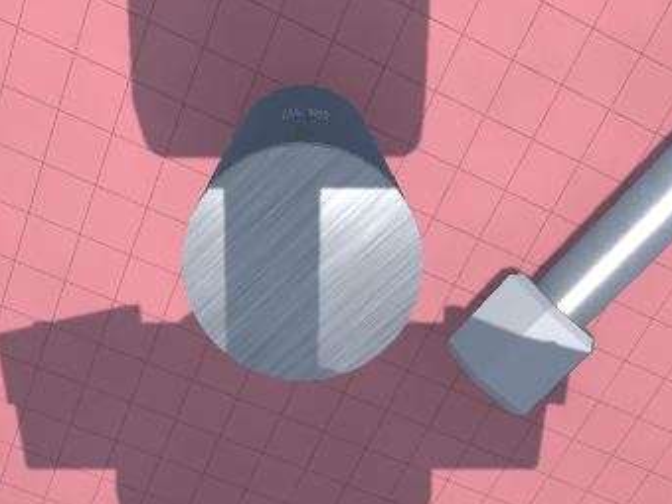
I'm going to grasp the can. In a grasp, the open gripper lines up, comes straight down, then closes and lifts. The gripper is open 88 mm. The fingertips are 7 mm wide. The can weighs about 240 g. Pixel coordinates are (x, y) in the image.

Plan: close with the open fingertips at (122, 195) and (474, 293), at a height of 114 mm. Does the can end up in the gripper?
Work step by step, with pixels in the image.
Way in: clear.
The fingers overlap it by 20 mm from their tips.
Width at the pads: 52 mm
Once gripped, the pads press on it head-on.
Weight: about 240 g
Center of mass: (303, 203), 2 mm horizontally from the middle of where it's gripped
The pads can hold that.
Answer: Yes.
